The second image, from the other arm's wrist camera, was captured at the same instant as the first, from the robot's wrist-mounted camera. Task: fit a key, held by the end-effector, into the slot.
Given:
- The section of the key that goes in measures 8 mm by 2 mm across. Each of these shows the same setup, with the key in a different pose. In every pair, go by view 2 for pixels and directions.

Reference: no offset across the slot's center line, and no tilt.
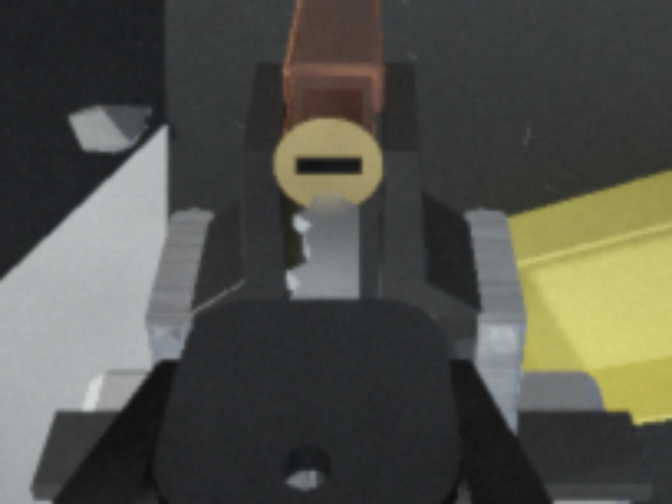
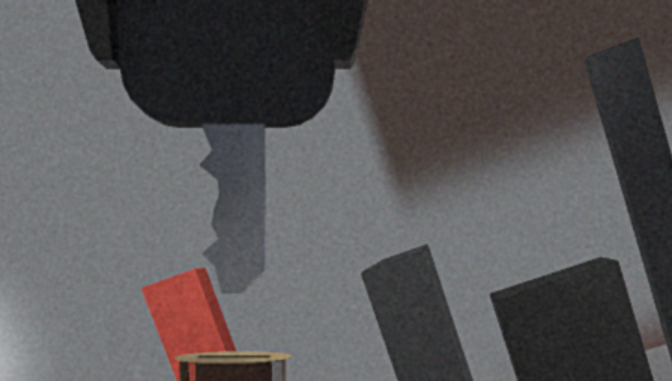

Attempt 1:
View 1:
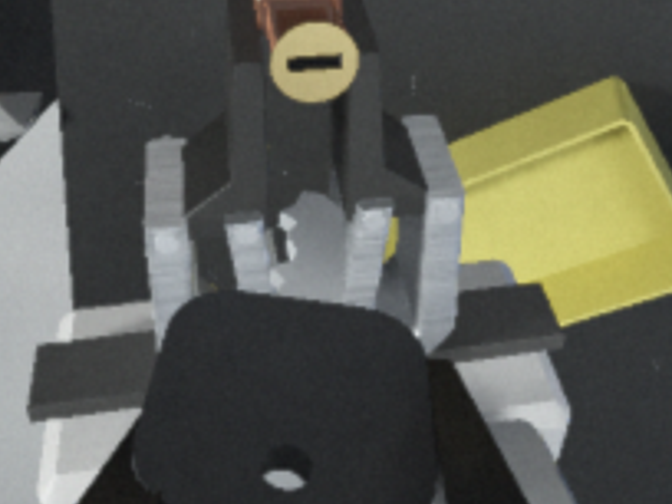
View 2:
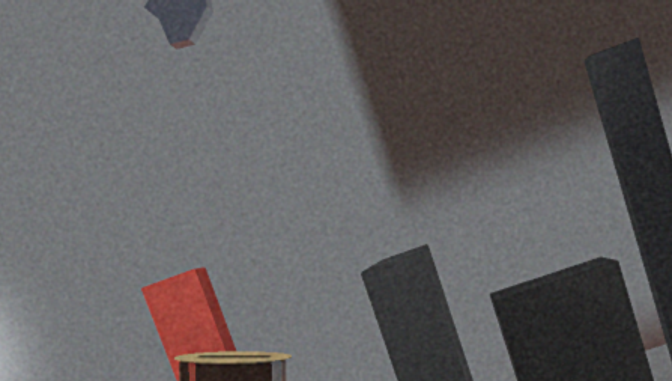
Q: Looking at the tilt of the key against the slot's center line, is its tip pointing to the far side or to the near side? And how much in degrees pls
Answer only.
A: Near side, 3°
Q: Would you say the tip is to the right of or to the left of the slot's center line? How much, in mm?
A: Left, 5.2 mm
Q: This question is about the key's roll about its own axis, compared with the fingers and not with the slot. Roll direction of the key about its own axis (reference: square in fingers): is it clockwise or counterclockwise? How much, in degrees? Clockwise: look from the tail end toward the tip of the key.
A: Clockwise, 10°
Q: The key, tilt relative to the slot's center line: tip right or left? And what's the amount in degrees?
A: Right, 10°
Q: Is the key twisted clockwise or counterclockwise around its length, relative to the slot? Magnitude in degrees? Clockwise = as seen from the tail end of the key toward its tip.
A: Clockwise, 10°
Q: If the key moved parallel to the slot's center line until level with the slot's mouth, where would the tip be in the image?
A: [190, 357]

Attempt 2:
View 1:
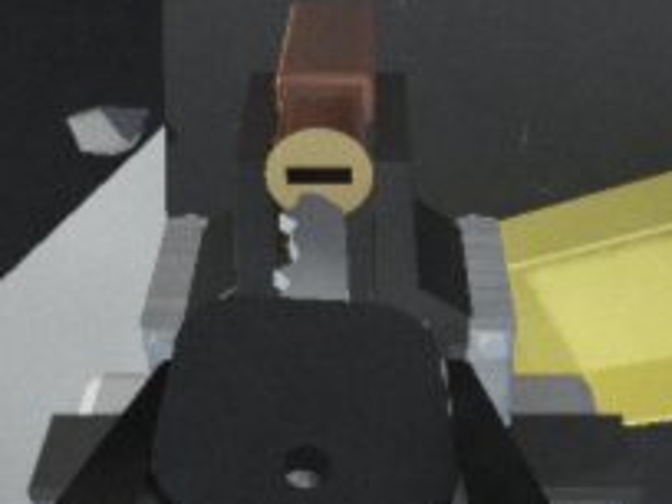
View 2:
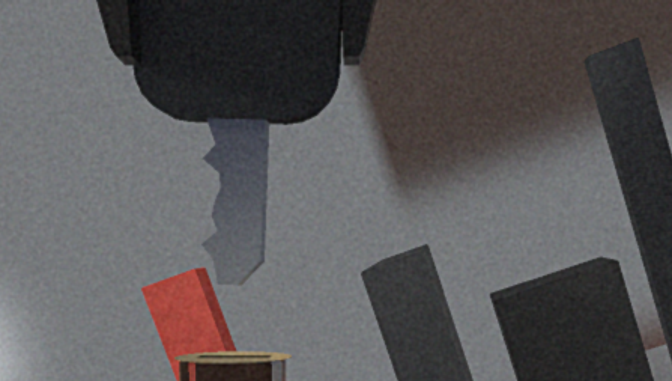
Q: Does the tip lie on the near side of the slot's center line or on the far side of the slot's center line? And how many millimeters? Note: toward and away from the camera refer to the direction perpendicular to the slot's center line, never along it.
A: Far side, 2.1 mm
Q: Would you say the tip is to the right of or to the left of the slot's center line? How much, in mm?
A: Left, 0.3 mm
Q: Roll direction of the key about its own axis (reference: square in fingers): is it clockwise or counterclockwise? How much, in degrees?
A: Clockwise, 7°
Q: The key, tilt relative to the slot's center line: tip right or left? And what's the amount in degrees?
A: Left, 3°
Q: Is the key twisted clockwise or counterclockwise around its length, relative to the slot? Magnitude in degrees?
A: Clockwise, 7°
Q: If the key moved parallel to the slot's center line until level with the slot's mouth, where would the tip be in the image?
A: [230, 355]

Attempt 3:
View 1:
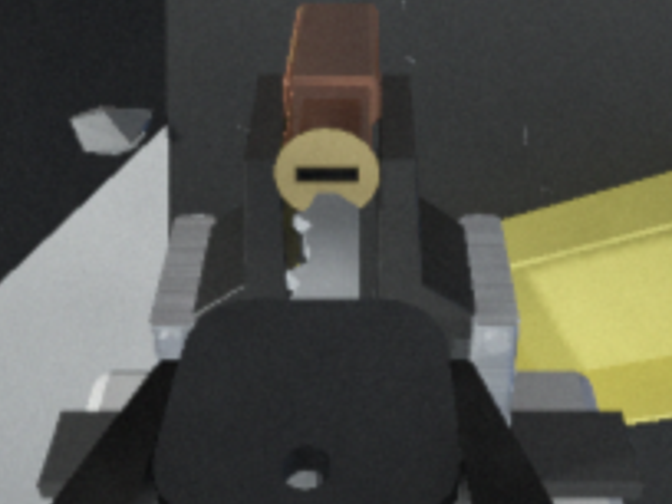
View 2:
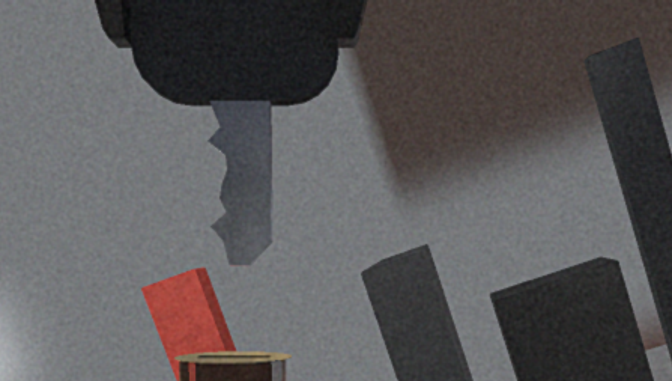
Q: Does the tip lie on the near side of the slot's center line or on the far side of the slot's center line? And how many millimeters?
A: Far side, 3.4 mm
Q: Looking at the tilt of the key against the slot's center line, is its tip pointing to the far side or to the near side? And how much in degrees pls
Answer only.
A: 0°
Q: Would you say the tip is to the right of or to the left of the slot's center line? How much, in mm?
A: Right, 0.9 mm
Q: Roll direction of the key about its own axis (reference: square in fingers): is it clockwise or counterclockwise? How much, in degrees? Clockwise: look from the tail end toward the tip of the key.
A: 0°
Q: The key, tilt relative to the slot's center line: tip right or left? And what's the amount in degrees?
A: 0°
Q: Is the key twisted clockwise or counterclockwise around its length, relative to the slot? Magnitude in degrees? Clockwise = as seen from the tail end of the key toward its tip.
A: 0°
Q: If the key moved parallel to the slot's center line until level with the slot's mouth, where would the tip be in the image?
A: [241, 354]

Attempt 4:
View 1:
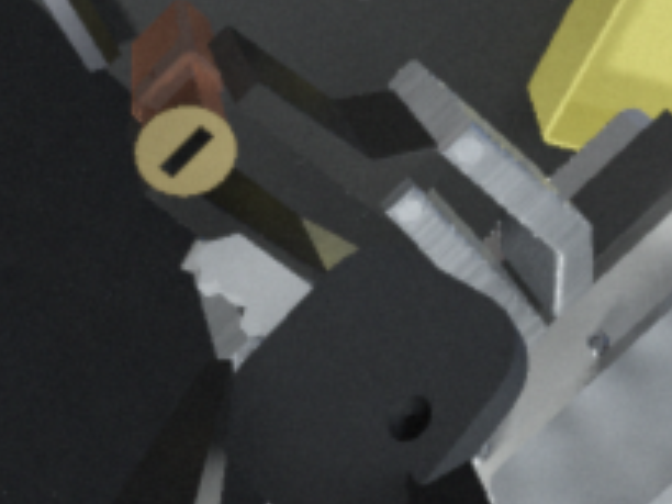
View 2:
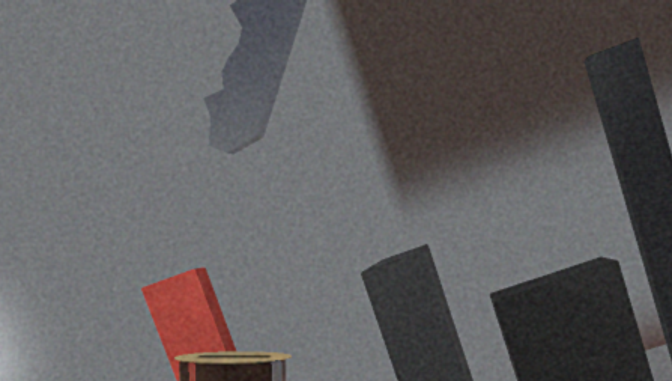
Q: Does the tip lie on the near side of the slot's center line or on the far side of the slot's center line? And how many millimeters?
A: Near side, 1.8 mm
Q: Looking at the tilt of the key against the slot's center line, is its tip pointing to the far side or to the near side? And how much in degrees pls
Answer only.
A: Far side, 14°
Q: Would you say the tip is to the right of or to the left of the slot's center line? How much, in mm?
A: Left, 1.0 mm
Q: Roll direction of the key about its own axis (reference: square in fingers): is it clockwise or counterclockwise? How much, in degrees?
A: Counterclockwise, 34°
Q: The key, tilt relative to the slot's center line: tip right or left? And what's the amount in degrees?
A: Left, 18°
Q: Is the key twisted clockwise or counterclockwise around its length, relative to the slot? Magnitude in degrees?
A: Clockwise, 12°
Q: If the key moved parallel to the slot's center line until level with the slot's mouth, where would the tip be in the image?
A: [225, 358]
